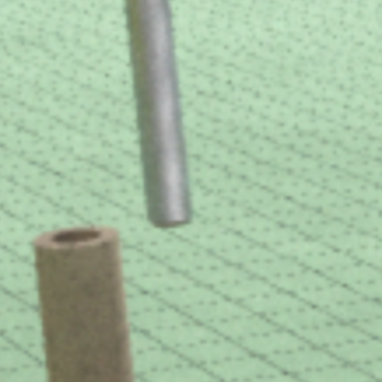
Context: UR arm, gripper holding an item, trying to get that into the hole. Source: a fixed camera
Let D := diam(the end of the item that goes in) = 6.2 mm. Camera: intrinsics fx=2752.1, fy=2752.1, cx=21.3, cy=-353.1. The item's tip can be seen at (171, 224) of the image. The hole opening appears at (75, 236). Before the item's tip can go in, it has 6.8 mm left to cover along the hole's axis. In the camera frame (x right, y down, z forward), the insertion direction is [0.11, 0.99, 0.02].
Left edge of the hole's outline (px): (50, 239)
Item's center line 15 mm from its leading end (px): (159, 112)
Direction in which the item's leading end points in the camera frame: [0.10, 0.99, -0.04]
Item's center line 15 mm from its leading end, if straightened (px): (159, 113)
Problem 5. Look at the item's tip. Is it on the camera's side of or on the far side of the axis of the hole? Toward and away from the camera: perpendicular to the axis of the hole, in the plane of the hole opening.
Camera's side
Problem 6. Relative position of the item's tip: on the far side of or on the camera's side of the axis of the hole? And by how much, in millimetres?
27.2 mm to the camera's side
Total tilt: 4 degrees
